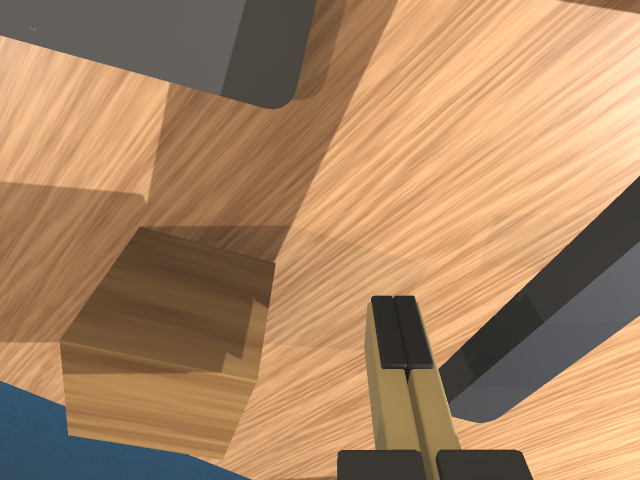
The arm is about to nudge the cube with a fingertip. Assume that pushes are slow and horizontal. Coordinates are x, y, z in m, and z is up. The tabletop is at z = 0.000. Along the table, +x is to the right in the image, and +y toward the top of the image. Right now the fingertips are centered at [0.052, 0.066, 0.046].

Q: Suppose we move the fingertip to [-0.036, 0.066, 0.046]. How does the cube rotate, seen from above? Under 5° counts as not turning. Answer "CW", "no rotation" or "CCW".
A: CCW

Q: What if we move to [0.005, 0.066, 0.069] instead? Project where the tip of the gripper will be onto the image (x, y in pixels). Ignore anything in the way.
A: [234, 385]

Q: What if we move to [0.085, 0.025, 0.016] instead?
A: [441, 334]

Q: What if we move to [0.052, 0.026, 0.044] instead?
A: [377, 388]

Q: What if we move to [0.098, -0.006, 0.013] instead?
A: [452, 369]

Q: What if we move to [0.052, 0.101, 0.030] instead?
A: [394, 211]
